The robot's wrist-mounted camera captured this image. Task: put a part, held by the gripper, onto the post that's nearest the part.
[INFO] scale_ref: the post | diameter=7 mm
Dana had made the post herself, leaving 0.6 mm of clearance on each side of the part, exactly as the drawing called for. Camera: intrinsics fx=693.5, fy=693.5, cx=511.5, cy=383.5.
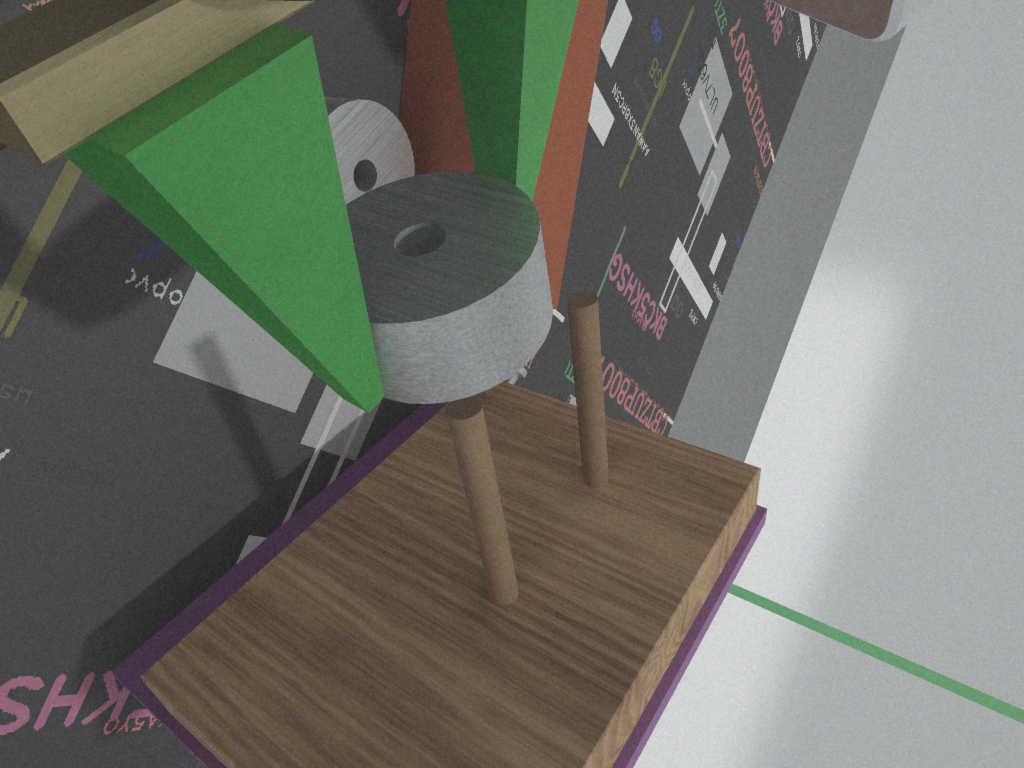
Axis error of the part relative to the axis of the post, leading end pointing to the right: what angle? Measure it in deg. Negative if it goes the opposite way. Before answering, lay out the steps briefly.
Leading end at (445, 321)
10 mm back along its center line: (431, 276)
If it were straight, that would be at (434, 269)
The difference has a component of 4.1 px to the left
At about 6.2 px/mm, that's 4.1 / 6.2 = 0.7 mm
Its tail end leans asin(0.7 / 10) = 4° that way, so its leading end points to the right
Answer: 4
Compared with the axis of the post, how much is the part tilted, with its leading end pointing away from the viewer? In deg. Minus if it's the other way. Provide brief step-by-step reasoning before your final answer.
If it were straight, the part would be seen about 59° from end-on
It's seen about 49° from end-on
Its tail end leans 59 - 49 = 10° toward the viewer, so its leading end points away from the viewer
Answer: 10
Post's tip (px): (463, 407)
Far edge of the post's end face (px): (461, 396)
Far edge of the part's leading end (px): (430, 258)
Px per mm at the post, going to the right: 5.3
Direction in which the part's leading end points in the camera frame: [0.15, 0.65, 0.74]
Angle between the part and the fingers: 8°
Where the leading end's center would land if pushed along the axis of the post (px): (464, 407)
